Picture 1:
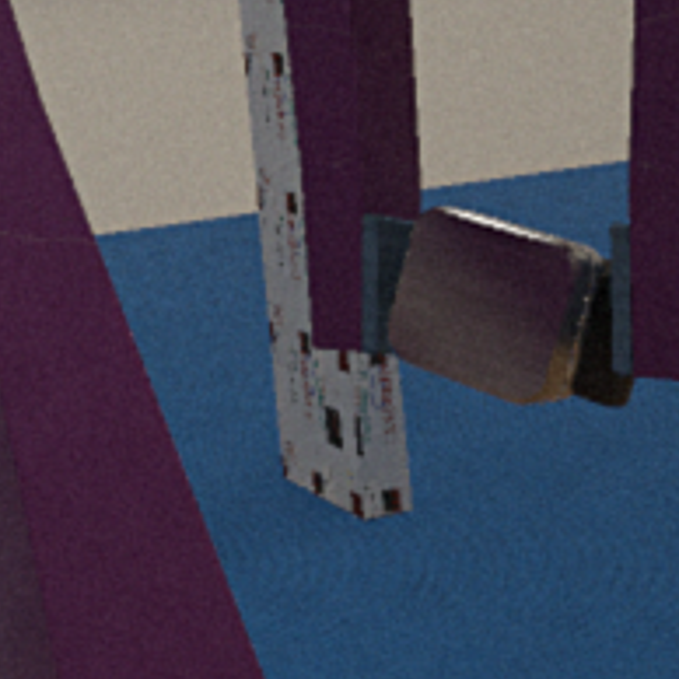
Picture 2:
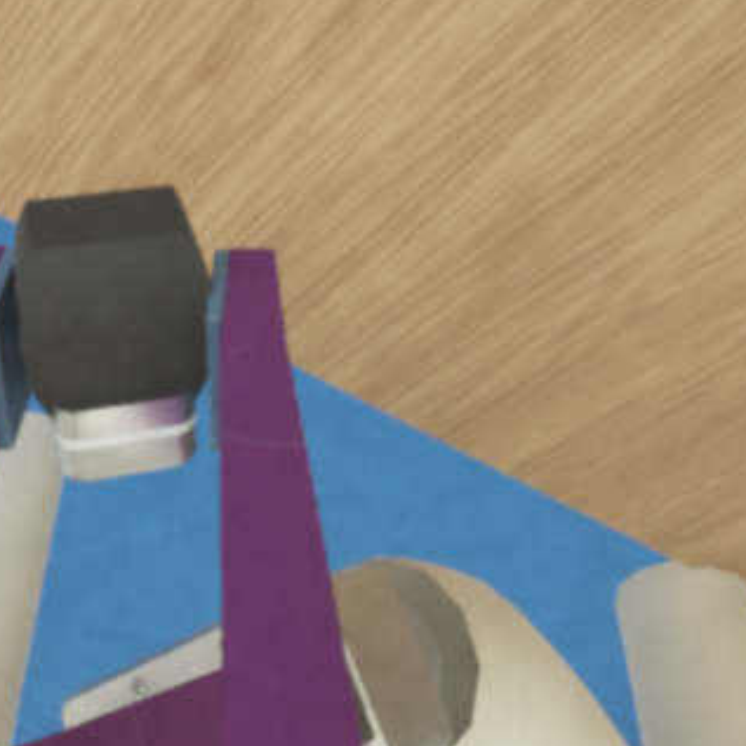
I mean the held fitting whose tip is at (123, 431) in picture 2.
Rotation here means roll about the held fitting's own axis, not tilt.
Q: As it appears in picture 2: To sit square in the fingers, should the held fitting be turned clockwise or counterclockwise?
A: clockwise
